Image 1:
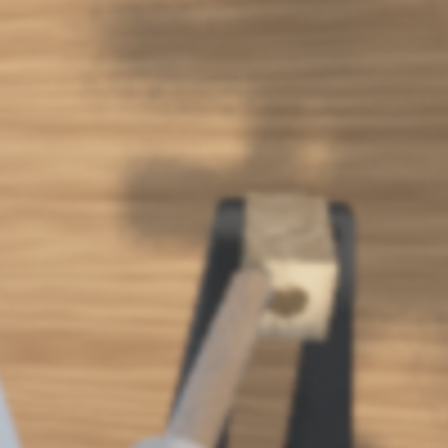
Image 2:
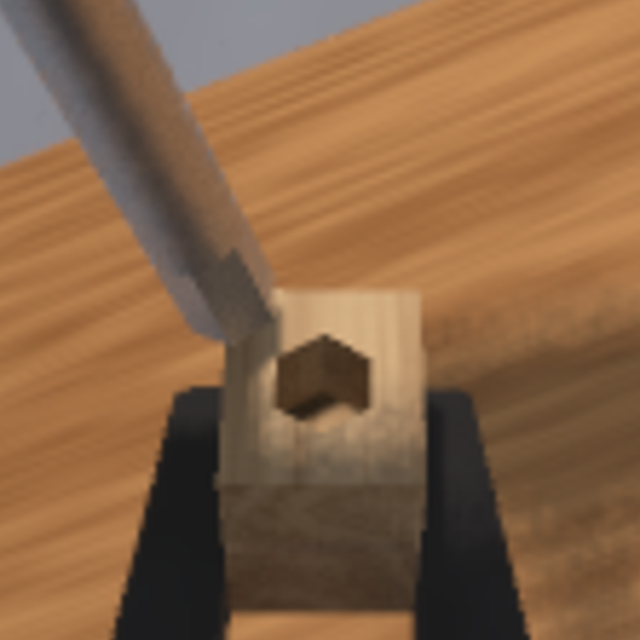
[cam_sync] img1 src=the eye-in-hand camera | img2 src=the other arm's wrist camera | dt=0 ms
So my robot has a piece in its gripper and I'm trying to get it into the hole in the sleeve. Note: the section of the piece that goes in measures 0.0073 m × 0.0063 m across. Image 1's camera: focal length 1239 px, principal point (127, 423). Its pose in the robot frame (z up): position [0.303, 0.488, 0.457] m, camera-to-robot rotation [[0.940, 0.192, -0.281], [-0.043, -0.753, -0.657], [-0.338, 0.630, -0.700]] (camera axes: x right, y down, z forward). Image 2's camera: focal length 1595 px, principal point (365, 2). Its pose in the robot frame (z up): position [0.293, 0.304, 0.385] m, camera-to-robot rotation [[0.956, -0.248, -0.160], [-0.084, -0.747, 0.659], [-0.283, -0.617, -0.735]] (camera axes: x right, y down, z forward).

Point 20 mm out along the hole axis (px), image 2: (324, 226)
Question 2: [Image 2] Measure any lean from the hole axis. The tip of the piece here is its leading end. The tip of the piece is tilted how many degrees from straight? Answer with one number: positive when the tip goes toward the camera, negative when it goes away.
+1.8°
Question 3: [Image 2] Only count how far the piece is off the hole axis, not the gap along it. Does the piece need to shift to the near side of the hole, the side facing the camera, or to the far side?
near
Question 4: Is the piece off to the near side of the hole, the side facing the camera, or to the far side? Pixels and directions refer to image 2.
far
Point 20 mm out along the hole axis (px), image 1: (296, 371)
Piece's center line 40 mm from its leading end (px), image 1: (196, 425)
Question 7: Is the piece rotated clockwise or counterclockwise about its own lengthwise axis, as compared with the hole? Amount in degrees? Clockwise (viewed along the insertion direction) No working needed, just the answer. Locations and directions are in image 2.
Counterclockwise, 0.3°
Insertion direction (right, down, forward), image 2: [-0.02, 0.68, 0.74]
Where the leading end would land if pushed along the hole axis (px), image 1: (253, 276)
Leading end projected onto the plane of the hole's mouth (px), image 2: (236, 324)
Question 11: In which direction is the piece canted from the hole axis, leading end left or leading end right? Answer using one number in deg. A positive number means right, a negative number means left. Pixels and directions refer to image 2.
14.8
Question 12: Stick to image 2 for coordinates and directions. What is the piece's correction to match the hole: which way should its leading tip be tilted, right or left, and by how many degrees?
Left, 14.8 degrees
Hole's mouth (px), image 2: (323, 382)
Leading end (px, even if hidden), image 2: (235, 307)
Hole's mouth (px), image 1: (288, 301)
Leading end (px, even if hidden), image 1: (253, 284)
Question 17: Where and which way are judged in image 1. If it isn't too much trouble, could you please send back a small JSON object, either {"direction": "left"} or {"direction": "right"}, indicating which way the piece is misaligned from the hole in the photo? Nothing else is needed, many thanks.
{"direction": "left"}
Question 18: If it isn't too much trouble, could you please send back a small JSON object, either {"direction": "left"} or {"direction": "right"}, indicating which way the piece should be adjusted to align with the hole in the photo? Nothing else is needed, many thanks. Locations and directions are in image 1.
{"direction": "right"}
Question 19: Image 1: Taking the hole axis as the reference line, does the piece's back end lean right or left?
Left
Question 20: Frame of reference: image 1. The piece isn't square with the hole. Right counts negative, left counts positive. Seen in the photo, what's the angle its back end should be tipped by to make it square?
-14.5°
